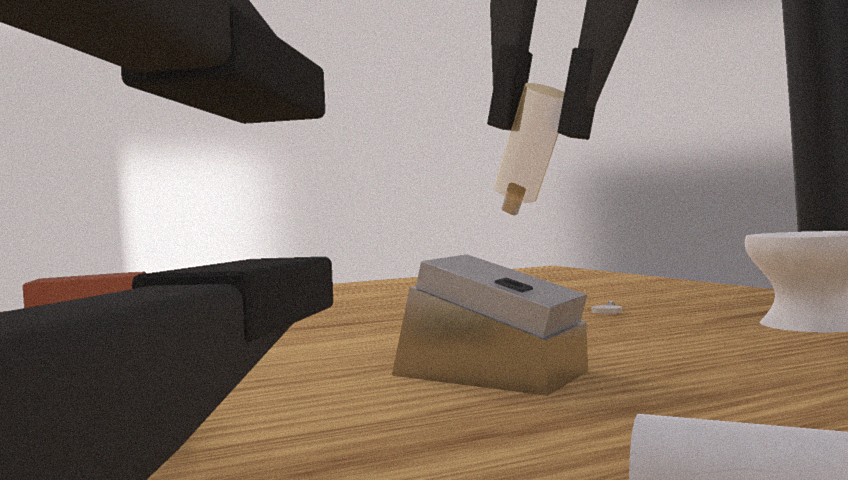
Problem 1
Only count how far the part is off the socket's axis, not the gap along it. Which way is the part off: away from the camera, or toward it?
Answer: away
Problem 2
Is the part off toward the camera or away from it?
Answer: away
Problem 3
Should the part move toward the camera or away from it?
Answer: toward
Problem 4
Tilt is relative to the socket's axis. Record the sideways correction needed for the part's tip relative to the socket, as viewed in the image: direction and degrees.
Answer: Right, 5°
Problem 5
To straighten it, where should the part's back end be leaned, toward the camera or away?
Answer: It should be leaned away from the camera.
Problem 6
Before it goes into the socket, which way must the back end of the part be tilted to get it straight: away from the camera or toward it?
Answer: The back end must be tilted 14° away from the camera.
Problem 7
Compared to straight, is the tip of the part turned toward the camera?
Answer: No
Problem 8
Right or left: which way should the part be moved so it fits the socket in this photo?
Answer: right
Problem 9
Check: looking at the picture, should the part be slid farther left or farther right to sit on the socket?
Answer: Farther right
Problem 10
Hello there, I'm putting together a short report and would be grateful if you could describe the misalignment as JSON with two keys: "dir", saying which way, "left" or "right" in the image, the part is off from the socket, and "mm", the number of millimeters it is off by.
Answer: {"dir": "left", "mm": 8.6}
